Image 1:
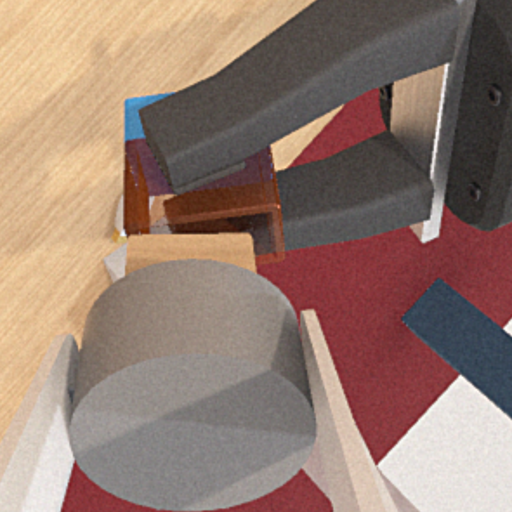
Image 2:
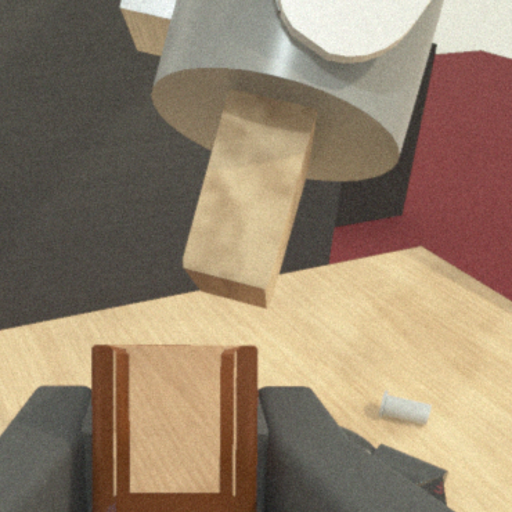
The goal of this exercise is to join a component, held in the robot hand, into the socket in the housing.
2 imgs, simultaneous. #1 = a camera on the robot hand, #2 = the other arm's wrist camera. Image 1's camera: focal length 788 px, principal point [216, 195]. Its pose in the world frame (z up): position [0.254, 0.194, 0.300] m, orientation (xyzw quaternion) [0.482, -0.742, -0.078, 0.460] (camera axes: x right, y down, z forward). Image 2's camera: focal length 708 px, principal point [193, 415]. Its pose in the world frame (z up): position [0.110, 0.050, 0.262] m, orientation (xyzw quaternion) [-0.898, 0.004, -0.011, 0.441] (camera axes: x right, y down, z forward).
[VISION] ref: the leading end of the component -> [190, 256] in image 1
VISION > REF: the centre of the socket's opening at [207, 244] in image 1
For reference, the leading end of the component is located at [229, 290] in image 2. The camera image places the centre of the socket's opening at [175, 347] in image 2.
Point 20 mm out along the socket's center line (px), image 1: [213, 319]
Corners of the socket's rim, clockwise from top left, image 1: [138, 231], [268, 214], [272, 256], [150, 272]
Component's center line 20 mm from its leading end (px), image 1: [191, 320]
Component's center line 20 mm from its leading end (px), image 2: [264, 166]
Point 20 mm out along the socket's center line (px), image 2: [175, 215]
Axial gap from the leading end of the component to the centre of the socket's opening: 9.1 mm
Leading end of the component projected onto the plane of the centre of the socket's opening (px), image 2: [229, 348]
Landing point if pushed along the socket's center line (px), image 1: [187, 223]

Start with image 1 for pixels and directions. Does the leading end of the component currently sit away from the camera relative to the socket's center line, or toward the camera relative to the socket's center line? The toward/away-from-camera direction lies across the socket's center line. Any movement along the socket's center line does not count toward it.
Toward

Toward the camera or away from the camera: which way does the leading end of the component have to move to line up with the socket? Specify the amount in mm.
8.3 mm away

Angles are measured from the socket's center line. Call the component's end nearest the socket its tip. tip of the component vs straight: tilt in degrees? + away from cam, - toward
+15°

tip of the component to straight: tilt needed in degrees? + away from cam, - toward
-15°

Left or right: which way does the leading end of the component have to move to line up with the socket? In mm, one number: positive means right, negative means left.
+4.0

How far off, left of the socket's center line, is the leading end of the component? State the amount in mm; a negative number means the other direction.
+4.0

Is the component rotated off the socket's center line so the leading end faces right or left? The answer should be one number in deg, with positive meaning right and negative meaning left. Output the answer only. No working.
+1

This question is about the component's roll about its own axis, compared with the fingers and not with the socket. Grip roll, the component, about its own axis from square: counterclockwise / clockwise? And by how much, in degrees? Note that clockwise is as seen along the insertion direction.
6° clockwise

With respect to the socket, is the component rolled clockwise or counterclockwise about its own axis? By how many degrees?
8° clockwise

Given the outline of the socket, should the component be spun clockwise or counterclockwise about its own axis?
Counterclockwise

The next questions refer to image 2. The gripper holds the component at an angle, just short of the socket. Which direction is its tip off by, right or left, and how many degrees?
Left, 15 degrees

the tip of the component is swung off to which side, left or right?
left

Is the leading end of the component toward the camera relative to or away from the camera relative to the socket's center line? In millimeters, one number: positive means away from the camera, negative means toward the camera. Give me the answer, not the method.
+3.6

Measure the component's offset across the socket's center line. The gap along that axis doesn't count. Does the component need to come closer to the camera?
Yes.
